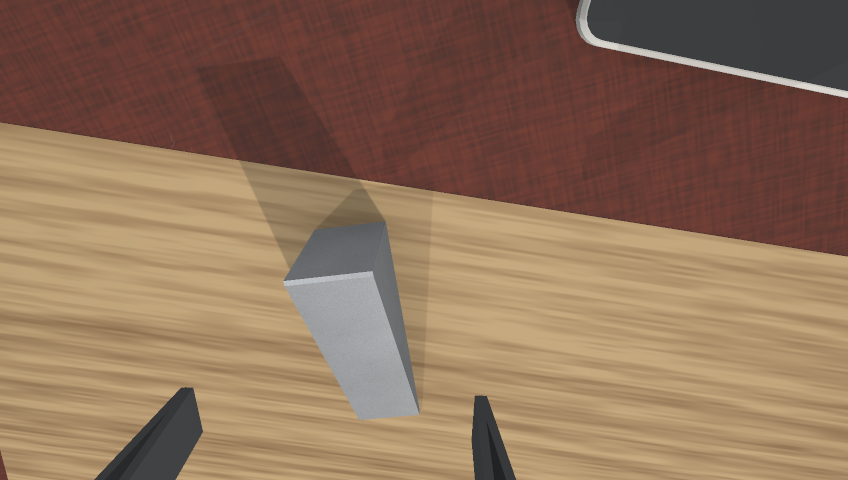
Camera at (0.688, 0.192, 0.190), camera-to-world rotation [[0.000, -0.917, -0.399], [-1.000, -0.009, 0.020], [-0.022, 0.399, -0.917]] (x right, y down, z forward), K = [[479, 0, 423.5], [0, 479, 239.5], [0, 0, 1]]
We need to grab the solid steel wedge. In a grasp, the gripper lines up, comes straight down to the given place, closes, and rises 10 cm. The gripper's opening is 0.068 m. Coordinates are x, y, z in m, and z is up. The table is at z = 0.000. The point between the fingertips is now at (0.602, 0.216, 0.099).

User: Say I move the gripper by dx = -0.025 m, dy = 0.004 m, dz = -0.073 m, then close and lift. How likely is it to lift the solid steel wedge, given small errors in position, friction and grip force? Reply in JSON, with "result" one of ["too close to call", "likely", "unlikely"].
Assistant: {"result": "likely"}

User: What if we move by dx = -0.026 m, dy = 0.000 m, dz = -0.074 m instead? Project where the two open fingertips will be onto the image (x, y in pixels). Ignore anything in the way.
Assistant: (291, 328) and (457, 333)

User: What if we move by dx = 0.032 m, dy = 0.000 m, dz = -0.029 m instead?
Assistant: (223, 243) and (470, 249)

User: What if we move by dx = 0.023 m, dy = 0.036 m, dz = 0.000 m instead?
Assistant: (23, 328) and (318, 336)
